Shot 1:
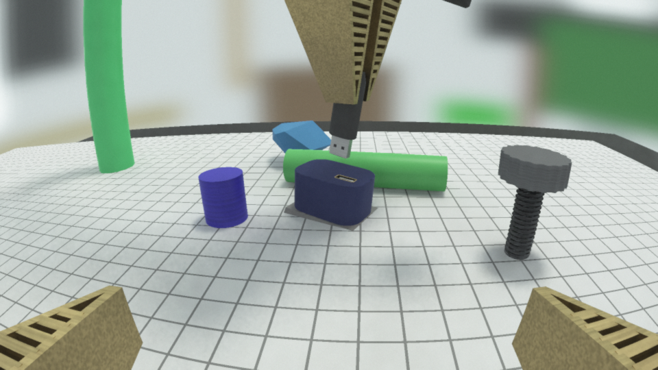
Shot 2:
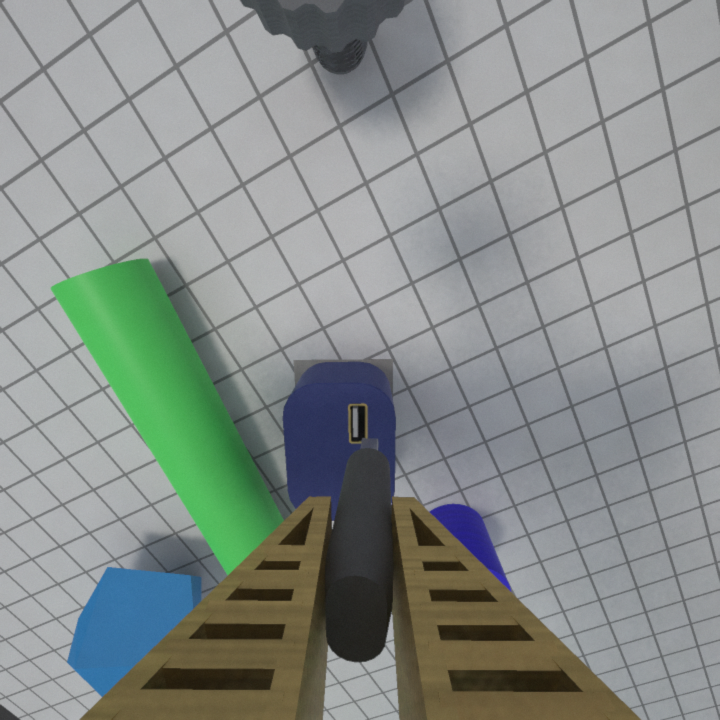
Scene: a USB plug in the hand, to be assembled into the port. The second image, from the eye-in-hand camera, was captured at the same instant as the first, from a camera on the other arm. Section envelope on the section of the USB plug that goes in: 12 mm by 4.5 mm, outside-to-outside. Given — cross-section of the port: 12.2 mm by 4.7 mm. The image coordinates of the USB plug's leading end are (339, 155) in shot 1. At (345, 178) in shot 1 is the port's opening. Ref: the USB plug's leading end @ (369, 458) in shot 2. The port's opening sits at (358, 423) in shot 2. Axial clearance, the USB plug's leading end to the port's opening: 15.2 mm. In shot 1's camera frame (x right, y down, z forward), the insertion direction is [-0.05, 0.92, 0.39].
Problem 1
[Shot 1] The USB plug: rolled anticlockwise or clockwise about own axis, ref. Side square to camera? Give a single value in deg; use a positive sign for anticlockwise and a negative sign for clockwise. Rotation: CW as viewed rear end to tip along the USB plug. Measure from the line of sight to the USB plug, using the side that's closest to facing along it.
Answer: -27.6
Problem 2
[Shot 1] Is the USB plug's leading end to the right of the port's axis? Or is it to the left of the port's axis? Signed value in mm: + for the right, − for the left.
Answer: -4.8
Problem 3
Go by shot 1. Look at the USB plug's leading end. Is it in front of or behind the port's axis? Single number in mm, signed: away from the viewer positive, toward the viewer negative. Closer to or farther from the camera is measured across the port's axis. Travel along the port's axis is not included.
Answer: -1.5
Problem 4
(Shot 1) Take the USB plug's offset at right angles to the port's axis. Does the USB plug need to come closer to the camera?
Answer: No.
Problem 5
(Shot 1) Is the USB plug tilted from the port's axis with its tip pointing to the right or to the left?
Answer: Left
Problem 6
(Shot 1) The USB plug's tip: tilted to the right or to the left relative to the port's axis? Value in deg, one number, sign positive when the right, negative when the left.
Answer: -5.3
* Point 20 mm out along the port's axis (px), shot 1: (348, 147)
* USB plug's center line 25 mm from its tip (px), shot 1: (346, 114)
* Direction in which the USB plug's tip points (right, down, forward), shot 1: [-0.14, 0.91, 0.39]
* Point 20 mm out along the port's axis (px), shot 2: (356, 455)
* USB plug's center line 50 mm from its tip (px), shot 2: (356, 614)
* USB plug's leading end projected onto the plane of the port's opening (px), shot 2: (369, 434)
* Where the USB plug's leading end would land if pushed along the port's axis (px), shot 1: (337, 178)
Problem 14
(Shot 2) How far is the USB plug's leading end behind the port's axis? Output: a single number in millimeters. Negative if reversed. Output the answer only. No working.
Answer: 3.5
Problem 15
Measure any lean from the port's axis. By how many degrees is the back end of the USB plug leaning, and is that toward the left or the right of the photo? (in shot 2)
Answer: 2.8°, toward the left.
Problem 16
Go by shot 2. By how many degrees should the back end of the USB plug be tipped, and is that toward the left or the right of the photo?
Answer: 2.8°, toward the right.
